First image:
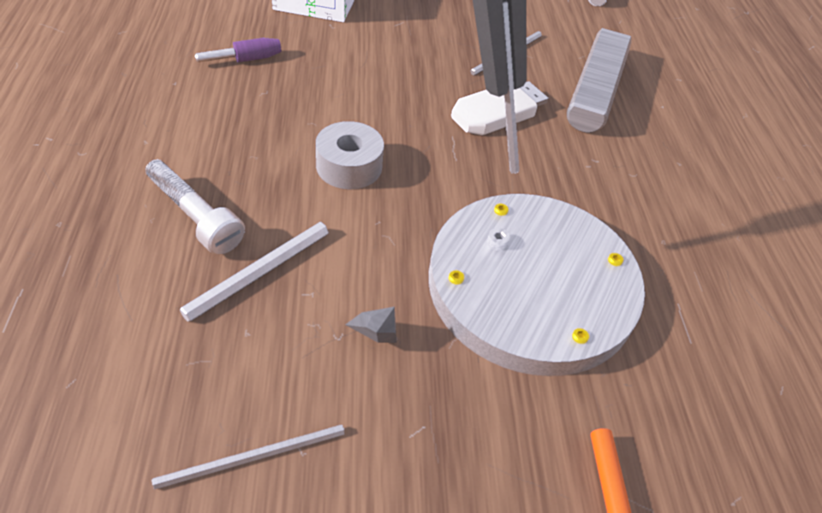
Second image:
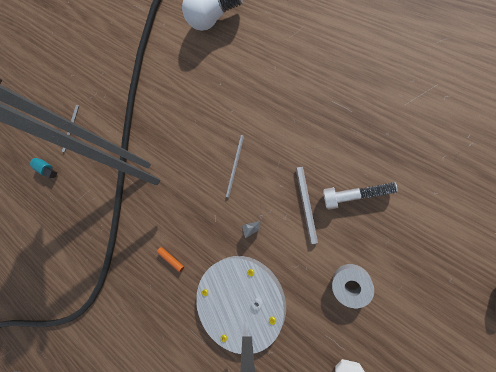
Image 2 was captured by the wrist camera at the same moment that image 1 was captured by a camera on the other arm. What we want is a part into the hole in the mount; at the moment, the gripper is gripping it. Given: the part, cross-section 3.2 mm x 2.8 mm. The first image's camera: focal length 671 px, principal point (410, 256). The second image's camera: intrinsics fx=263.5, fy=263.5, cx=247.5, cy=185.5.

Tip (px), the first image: (514, 171)
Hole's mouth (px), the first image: (499, 235)
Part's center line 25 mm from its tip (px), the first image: (509, 98)
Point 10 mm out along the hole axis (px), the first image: (504, 216)
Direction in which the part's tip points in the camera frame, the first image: [0.15, 0.81, 0.56]
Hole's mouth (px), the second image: (256, 304)
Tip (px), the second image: (245, 324)
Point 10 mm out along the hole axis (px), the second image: (252, 310)
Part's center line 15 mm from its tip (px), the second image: (245, 335)
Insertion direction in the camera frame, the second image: [0.33, 0.03, 0.94]
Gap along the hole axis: 28.9 mm
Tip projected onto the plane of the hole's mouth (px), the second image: (258, 306)
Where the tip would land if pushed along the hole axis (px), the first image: (498, 231)

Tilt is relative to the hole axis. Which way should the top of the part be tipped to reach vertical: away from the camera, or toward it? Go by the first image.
toward

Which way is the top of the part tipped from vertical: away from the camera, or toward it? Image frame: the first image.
away

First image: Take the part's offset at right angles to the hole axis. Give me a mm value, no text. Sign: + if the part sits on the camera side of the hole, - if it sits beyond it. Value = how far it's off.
-1.9

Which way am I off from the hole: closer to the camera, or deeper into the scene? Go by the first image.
Deeper into the scene.

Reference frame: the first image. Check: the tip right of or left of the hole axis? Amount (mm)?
Left, 0.8 mm

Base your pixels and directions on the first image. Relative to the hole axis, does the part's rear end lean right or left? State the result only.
Left

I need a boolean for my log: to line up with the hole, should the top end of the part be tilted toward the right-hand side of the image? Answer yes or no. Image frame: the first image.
yes

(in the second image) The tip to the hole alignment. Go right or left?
Left

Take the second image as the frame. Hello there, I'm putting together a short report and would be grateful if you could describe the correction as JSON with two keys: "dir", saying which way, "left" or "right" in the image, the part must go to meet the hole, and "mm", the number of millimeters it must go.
{"dir": "left", "mm": 1.8}
